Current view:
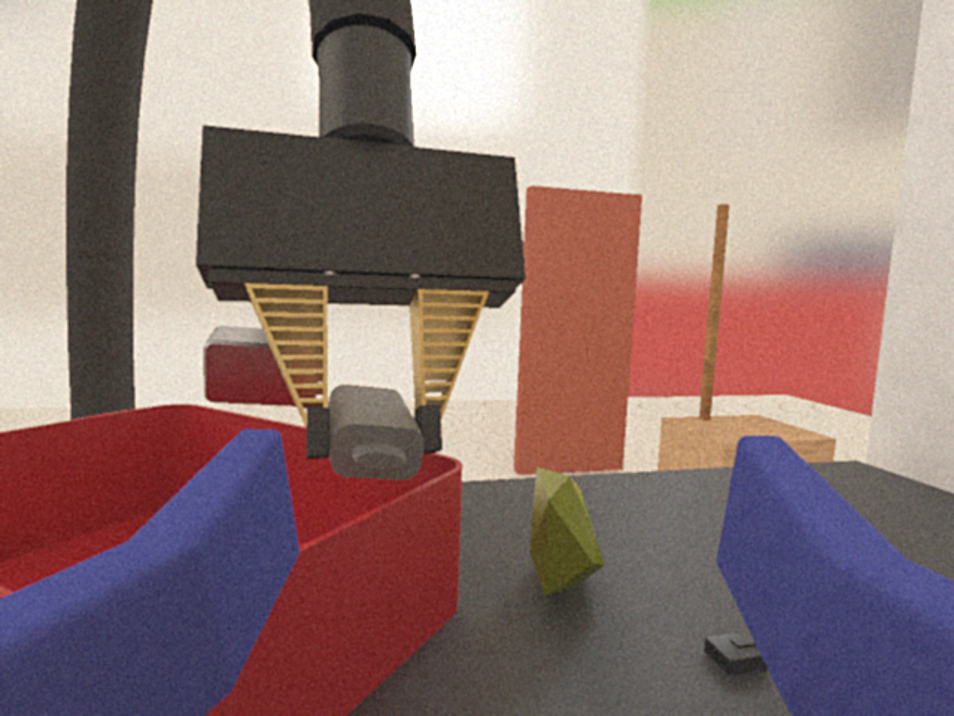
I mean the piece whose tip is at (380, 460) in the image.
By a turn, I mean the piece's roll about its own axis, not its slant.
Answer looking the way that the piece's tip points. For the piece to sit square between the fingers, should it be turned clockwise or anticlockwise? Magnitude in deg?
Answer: 7° clockwise
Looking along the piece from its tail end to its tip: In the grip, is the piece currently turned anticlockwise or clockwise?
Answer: Anticlockwise
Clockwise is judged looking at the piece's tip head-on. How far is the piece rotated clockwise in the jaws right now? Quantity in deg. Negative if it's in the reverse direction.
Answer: 7
